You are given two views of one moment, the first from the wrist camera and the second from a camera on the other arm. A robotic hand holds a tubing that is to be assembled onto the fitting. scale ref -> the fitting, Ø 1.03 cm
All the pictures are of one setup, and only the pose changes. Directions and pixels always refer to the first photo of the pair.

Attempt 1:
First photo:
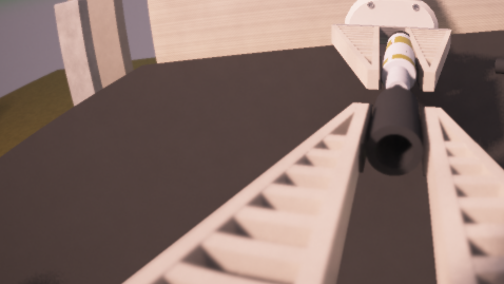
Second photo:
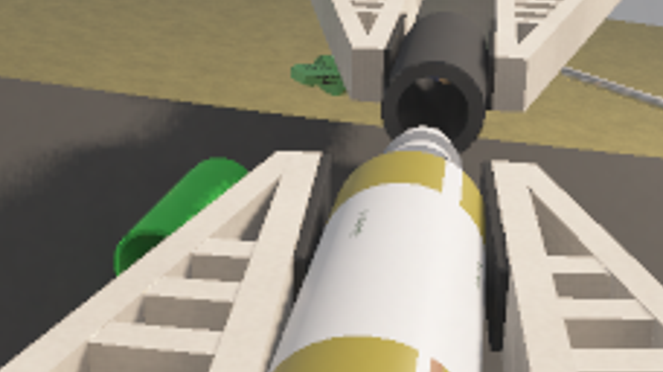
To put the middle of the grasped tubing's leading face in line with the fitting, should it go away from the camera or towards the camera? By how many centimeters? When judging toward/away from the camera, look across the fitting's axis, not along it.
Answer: 0.00 cm
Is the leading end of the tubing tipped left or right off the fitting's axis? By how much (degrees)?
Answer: 0°
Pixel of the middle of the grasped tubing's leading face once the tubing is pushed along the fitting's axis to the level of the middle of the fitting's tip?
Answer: (397, 90)

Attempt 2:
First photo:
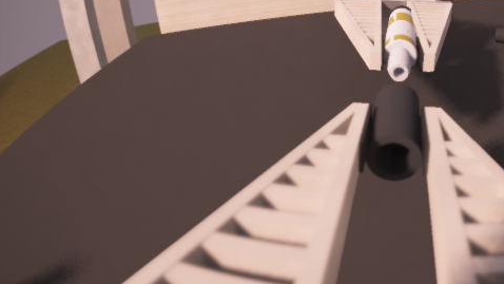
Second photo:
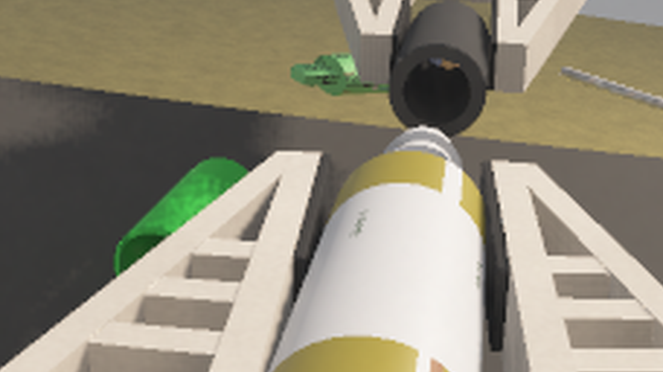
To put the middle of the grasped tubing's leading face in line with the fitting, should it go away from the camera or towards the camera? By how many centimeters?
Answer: 0.01 cm away
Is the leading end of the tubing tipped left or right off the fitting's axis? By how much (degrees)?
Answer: 0°
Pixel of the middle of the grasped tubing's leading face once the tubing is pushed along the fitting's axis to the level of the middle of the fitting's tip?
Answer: (399, 72)

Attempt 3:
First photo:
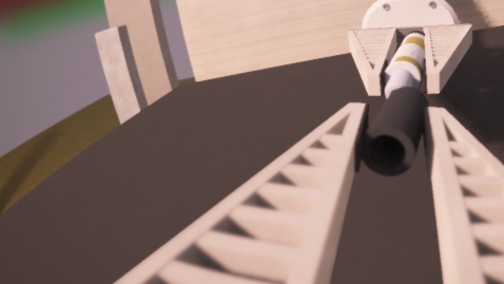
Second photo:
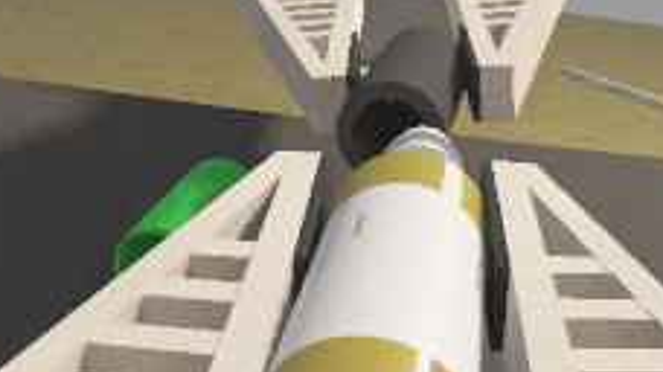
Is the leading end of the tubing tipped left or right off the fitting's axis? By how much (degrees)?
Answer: 3° right
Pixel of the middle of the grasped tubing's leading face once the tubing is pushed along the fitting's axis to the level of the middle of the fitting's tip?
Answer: (410, 97)

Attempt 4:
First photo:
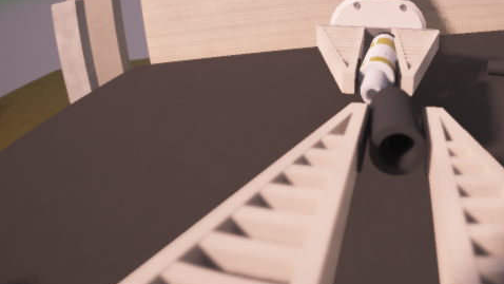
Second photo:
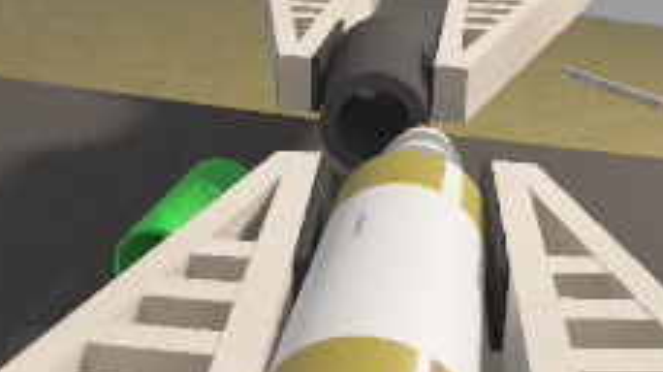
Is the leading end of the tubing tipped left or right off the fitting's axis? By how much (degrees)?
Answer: 5° left
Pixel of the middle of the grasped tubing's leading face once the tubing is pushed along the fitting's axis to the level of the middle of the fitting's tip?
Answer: (392, 96)
